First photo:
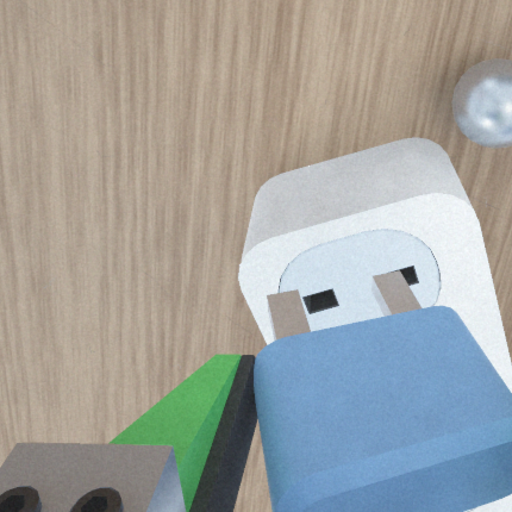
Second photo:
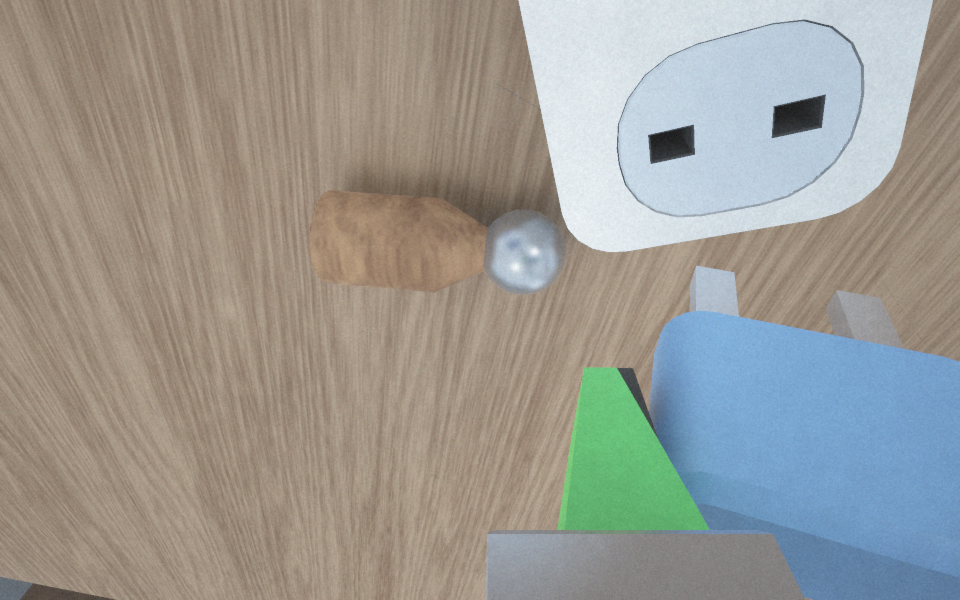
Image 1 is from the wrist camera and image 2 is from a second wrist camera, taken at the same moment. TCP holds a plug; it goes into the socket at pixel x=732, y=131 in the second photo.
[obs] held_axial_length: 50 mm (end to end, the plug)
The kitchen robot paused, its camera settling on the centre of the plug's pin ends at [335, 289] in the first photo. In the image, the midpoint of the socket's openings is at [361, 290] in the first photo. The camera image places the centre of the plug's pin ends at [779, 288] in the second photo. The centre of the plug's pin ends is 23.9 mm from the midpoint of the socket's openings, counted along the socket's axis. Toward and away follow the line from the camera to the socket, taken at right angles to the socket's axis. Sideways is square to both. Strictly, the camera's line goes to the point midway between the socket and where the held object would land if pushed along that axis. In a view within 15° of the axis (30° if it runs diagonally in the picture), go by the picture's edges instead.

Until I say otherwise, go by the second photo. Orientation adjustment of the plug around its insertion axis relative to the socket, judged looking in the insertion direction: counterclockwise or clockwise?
counterclockwise
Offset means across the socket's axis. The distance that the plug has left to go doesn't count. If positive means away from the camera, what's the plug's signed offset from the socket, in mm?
+18.3 mm
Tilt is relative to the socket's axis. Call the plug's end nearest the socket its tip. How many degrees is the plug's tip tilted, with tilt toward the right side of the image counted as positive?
10°
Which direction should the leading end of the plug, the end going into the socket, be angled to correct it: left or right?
left
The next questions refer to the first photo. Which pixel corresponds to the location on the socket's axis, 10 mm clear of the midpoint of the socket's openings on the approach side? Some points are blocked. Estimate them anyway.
[363, 315]
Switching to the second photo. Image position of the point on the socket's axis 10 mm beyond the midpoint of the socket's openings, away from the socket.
[749, 150]
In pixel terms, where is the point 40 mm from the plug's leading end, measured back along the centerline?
[823, 492]
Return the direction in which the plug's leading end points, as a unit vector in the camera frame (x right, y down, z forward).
[0.33, -0.60, 0.73]
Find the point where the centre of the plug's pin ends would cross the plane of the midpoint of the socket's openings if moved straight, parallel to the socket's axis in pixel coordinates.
[737, 222]
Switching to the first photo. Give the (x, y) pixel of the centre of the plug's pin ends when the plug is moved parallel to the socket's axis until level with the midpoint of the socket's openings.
[333, 229]
